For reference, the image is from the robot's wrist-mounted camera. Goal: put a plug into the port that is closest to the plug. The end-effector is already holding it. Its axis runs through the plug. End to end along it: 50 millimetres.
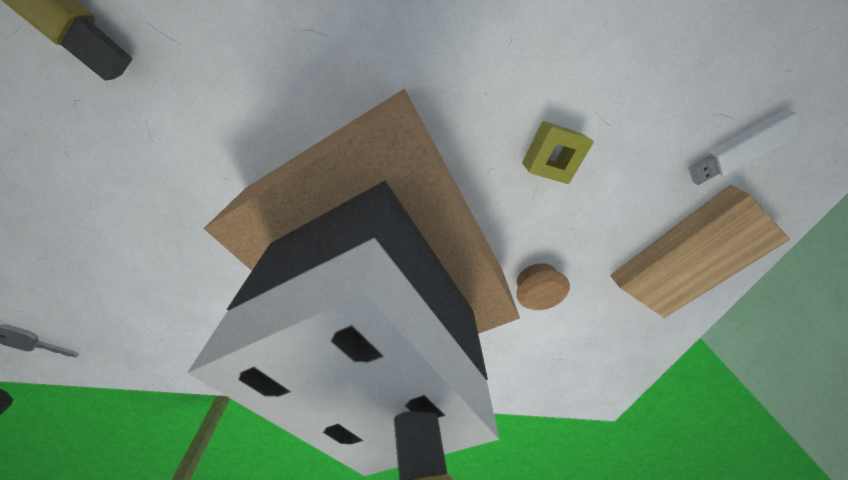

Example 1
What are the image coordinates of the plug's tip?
(413, 415)

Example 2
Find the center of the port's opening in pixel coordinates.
(423, 409)

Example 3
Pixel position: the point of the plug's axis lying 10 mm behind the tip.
(417, 449)

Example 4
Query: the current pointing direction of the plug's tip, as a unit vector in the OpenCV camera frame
[-0.16, -0.75, 0.64]

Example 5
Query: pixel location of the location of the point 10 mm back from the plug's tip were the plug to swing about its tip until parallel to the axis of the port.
(413, 447)

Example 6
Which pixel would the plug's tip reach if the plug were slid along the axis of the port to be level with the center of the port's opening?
(413, 408)

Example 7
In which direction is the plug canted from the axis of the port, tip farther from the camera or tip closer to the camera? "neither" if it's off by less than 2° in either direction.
closer

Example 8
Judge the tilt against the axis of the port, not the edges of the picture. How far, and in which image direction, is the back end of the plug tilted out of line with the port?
8° to the right

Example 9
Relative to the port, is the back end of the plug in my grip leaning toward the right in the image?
Yes

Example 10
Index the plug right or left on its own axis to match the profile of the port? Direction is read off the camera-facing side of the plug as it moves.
right

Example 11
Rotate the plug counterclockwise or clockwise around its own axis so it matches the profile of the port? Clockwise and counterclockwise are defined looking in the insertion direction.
clockwise

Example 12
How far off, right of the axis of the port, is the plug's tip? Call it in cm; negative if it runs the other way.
-0.4

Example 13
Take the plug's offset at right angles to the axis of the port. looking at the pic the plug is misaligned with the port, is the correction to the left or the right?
to the right

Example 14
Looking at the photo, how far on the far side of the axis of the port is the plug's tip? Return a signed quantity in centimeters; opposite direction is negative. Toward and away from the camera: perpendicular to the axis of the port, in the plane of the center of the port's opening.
-0.1
